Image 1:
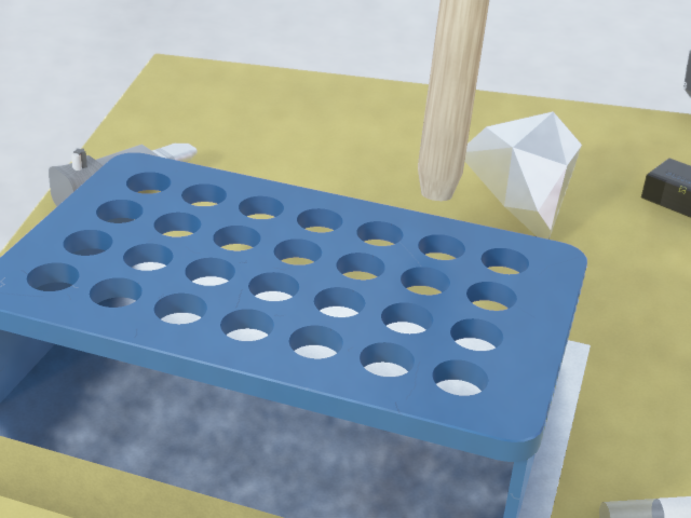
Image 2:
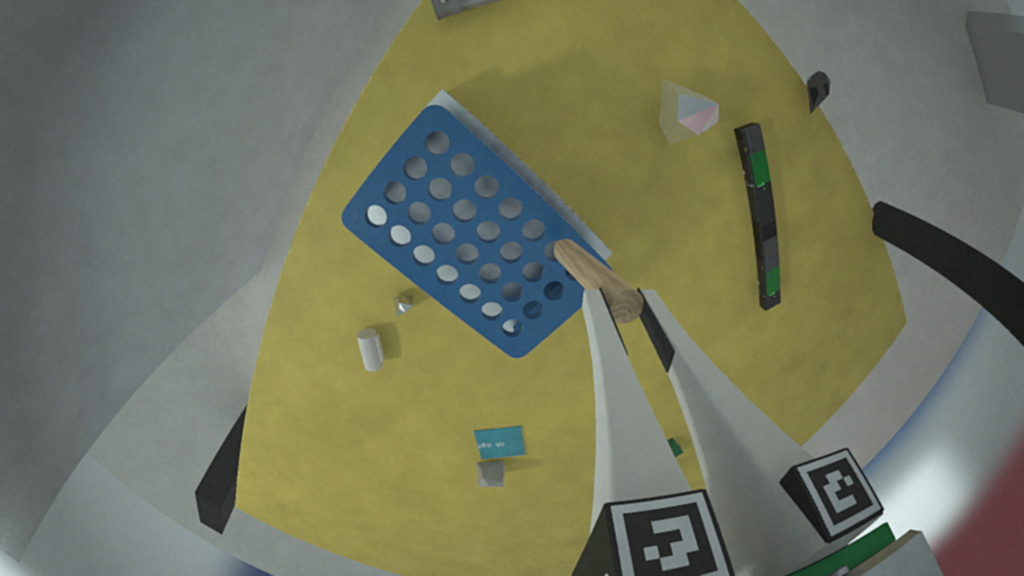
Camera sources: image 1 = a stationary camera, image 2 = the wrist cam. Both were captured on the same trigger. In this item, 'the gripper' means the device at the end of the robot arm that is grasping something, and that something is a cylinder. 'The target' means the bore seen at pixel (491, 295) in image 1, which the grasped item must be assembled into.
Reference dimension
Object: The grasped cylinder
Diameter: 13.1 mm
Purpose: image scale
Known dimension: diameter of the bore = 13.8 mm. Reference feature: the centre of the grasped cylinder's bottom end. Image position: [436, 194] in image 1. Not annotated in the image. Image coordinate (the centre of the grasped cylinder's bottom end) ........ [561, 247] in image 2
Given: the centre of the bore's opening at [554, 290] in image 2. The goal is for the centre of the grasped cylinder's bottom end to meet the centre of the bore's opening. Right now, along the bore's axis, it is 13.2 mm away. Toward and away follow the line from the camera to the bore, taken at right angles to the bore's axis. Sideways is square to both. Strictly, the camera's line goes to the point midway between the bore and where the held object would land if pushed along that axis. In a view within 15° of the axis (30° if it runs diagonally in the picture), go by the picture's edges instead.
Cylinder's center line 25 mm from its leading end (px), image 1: [448, 112]
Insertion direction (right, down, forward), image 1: [-0.06, 0.83, 0.55]
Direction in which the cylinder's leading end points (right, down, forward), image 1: [-0.10, 0.90, 0.43]
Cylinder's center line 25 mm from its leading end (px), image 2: [575, 259]
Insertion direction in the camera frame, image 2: [-0.05, -0.44, 0.90]
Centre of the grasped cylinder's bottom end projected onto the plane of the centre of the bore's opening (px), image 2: [557, 239]
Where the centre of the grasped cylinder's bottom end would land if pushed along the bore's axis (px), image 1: [432, 233]

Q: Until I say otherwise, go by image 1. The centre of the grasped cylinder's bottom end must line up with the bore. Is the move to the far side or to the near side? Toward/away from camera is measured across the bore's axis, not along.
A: Near side

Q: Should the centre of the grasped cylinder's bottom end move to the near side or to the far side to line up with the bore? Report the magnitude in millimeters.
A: Near side, 28.1 mm

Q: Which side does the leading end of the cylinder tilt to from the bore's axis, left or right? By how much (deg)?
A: Left, 1 degree

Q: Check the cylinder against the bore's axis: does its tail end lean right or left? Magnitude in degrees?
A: Right, 1 degree

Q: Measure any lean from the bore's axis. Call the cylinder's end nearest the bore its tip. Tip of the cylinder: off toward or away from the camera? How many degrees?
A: Toward, 8°

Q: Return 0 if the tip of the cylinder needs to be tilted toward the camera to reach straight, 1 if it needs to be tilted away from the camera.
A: 1

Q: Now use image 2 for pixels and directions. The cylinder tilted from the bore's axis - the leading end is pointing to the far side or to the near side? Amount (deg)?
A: Far side, 3 degrees

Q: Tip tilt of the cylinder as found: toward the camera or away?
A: As found, the tip is tilted 3° away from the camera.
